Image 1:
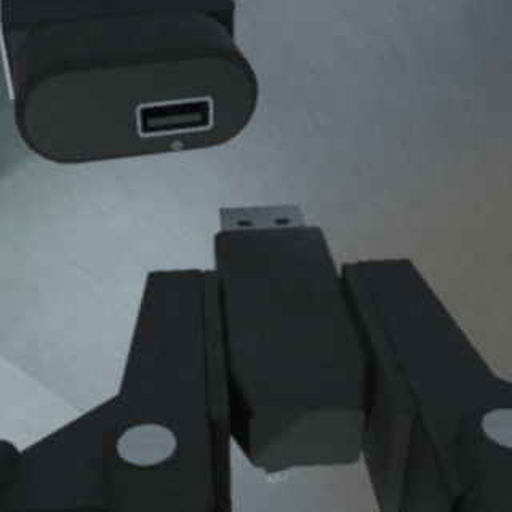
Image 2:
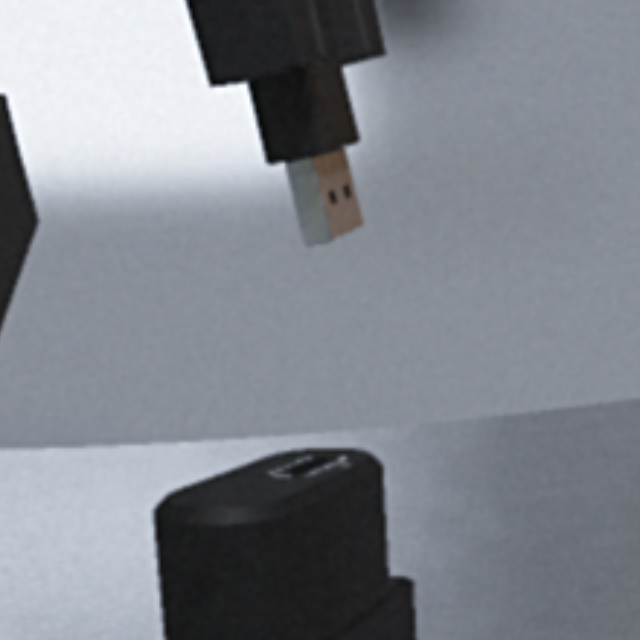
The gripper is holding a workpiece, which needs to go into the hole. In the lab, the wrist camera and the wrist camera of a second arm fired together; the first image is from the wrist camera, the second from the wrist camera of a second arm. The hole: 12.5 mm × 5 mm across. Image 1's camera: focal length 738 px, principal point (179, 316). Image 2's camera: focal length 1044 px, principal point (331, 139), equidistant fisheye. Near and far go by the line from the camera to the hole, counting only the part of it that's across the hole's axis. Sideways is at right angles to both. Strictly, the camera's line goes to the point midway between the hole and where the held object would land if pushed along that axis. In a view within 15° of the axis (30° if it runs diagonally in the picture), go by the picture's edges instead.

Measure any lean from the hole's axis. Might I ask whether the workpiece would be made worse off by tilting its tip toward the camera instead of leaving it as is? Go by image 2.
No

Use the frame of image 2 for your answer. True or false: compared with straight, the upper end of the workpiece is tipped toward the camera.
True

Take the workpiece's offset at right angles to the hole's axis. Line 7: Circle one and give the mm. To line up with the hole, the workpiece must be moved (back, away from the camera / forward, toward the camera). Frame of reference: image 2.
Forward, toward the camera, 4.6 mm

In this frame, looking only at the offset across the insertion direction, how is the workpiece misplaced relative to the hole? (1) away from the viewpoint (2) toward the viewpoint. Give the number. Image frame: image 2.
1

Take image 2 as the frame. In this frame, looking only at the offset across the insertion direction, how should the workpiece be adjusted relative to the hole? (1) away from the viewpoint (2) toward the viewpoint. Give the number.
2

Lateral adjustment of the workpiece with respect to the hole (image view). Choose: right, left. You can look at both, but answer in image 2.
Left

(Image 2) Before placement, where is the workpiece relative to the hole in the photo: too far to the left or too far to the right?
It's too far to the right.

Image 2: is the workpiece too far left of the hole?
no

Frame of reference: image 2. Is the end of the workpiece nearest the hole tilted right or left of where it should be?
right

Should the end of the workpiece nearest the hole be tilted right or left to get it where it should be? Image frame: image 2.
left
